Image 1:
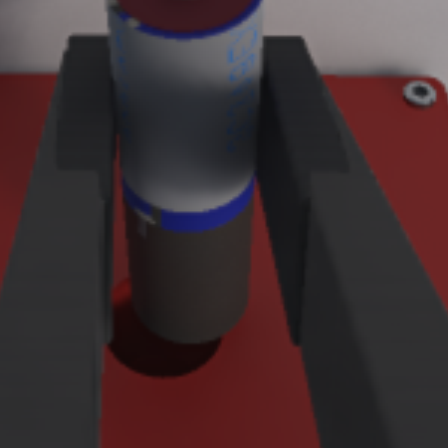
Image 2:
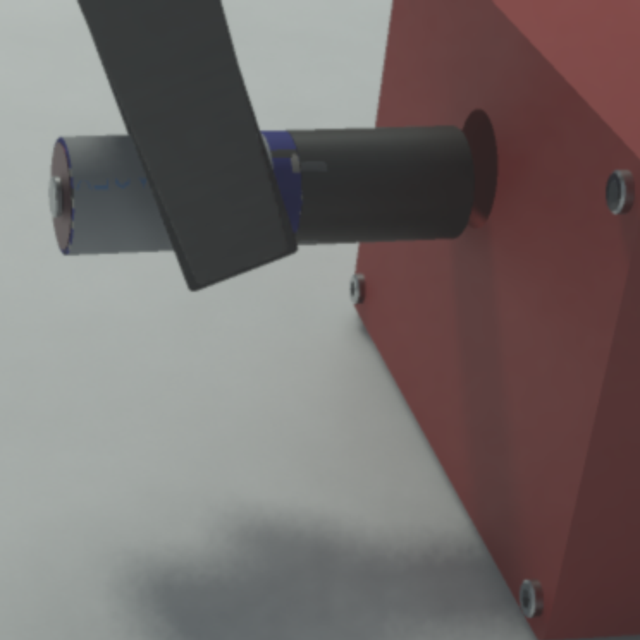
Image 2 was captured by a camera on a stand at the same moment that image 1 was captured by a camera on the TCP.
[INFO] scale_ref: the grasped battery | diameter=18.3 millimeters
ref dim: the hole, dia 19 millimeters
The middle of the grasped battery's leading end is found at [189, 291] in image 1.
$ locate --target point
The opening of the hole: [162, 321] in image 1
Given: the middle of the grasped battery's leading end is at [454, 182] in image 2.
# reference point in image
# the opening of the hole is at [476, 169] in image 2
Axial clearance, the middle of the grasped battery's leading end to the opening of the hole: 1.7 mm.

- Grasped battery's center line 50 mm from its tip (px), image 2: [154, 193]
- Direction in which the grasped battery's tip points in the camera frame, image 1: [0.05, 0.71, 0.70]
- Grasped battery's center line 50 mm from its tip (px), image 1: [186, 70]
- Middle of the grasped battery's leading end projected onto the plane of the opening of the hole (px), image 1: [189, 297]

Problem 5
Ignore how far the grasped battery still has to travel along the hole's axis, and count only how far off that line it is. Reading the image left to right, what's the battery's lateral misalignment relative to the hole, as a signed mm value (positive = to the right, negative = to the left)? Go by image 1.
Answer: +3.9 mm

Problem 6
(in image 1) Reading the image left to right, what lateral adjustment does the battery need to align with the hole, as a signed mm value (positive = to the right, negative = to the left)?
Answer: -3.9 mm
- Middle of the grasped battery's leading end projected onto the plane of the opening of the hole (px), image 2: [464, 182]
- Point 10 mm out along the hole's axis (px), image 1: [164, 285]
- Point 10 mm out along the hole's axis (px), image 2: [416, 169]

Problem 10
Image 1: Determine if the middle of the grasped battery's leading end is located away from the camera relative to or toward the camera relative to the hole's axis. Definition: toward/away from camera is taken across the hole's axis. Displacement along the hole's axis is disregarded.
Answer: Away

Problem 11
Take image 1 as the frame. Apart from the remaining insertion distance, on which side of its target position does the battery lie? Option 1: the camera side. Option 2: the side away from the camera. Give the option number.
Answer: 2

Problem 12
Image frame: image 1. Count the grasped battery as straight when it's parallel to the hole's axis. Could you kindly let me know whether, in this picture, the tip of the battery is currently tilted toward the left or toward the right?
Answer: The tip is tilted toward the right.

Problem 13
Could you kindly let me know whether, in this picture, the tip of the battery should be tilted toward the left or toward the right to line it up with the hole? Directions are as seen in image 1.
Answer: The tip should be tilted toward the left.
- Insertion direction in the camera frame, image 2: [0.98, -0.04, 0.19]
